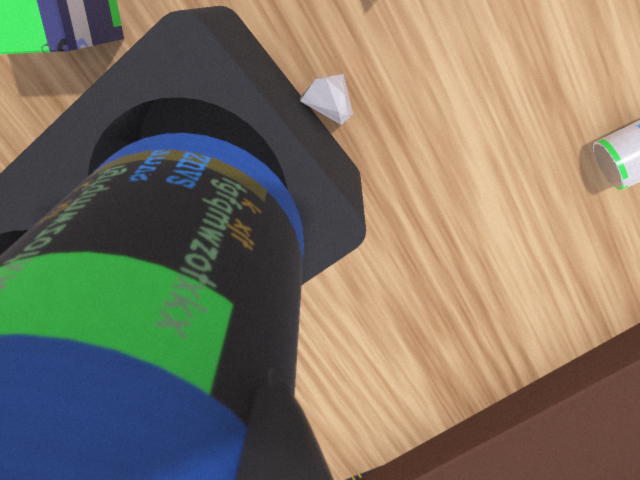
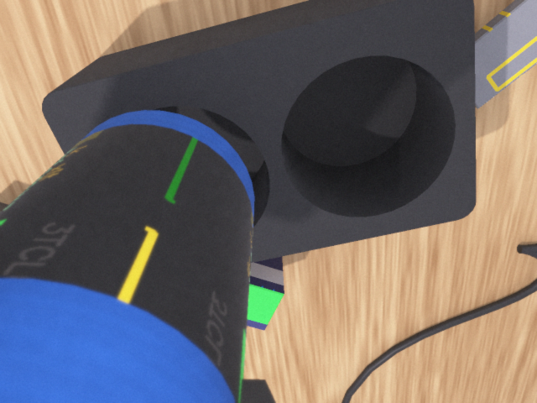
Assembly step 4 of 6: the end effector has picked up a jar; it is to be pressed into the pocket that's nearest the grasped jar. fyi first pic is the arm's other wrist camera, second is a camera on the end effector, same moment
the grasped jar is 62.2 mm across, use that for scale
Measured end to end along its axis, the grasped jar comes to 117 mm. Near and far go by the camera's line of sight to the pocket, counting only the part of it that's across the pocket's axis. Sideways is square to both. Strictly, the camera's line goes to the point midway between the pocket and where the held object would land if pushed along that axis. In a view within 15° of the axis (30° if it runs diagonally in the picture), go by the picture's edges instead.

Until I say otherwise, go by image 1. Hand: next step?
Tilt the jar's rear end 2° toward the top of the picture, pivoting on its leading end. Shift the jar 6.8 mm to the left and 3.8 mm toward the top of the picture. Then push it straight in.
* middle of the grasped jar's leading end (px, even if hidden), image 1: [194, 237]
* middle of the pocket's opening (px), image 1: [188, 199]
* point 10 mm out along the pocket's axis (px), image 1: [179, 211]
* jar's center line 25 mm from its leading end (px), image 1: [172, 285]
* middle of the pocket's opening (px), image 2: [187, 185]
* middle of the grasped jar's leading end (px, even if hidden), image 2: [163, 198]
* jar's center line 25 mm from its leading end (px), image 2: [144, 238]
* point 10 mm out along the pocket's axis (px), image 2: [183, 199]
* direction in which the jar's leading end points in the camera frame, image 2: [0.00, -0.46, 0.89]
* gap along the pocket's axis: 20.2 mm
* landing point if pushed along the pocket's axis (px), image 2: [173, 171]
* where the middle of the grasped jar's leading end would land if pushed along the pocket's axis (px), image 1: [210, 210]
